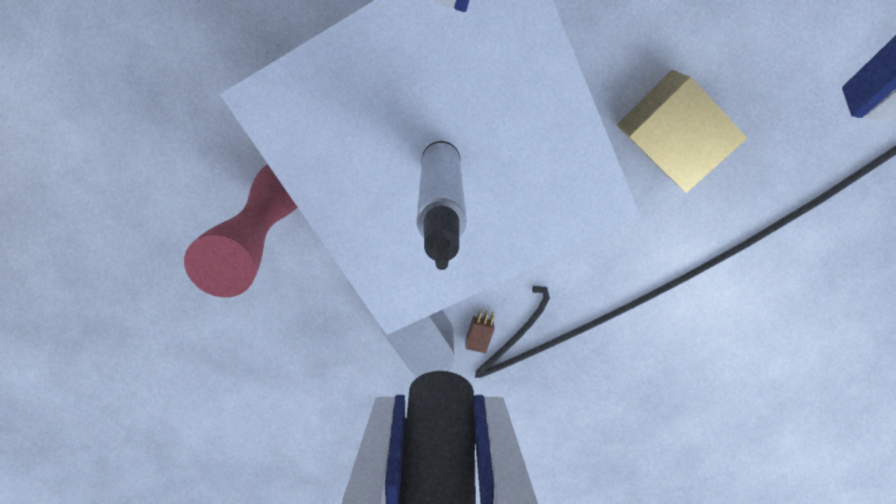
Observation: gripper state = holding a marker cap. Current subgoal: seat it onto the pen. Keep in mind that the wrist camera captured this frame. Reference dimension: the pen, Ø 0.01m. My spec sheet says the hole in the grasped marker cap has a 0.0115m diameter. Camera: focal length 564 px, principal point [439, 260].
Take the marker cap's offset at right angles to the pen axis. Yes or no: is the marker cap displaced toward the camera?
No
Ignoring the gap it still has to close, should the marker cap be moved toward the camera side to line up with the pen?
Yes
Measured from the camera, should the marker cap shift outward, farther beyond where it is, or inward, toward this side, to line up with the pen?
Inward
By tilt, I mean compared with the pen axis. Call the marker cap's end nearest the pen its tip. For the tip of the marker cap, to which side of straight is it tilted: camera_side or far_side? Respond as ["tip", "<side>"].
["tip", "camera_side"]
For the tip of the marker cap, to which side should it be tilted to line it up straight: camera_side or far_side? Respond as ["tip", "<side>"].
["tip", "far_side"]
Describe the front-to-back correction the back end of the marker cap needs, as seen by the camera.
Leaning toward the camera
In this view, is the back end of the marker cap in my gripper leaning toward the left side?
Yes
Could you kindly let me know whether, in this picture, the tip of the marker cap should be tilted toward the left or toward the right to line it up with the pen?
The tip should be tilted toward the left.
